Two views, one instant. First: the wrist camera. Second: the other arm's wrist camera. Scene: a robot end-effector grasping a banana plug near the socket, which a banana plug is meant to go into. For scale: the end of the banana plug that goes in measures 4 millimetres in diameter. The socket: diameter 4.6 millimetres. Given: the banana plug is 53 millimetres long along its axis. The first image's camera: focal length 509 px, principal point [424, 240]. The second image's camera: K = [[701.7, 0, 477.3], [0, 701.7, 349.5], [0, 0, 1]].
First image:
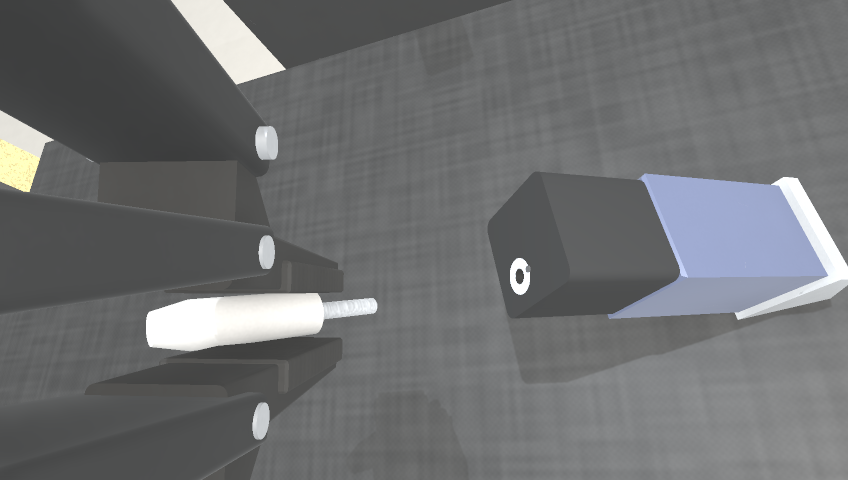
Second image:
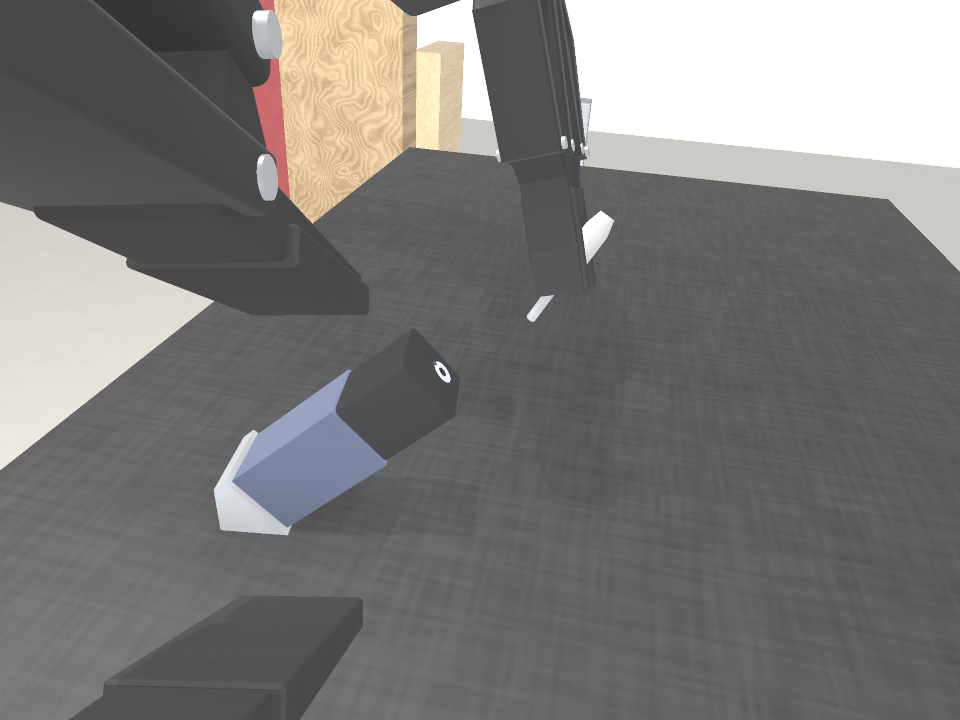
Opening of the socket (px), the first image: [519, 276]
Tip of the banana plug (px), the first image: [374, 305]
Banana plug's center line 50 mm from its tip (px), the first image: [165, 327]
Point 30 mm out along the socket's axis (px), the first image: [423, 277]
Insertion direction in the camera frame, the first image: [0.93, 0.02, 0.38]
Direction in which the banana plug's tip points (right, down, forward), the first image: [0.75, 0.00, 0.67]
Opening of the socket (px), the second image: [442, 371]
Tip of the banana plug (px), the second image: [529, 319]
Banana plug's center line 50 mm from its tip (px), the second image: [603, 221]
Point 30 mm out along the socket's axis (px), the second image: [497, 335]
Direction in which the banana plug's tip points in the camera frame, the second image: [-0.57, 0.77, 0.28]
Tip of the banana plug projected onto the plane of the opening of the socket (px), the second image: [450, 372]
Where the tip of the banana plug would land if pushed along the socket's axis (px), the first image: [516, 301]
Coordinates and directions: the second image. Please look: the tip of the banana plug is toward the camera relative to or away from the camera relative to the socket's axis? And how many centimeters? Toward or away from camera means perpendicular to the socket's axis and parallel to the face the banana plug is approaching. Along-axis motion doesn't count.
Away, 0.72 cm
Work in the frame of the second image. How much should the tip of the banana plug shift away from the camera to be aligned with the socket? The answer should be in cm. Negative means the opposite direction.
-0.72
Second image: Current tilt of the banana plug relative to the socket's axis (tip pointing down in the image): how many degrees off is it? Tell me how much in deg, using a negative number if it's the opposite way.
19.3
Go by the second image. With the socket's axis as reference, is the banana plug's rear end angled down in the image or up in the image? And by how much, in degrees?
Up, 19.3°
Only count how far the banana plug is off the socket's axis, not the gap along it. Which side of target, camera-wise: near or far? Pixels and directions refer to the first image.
Far.
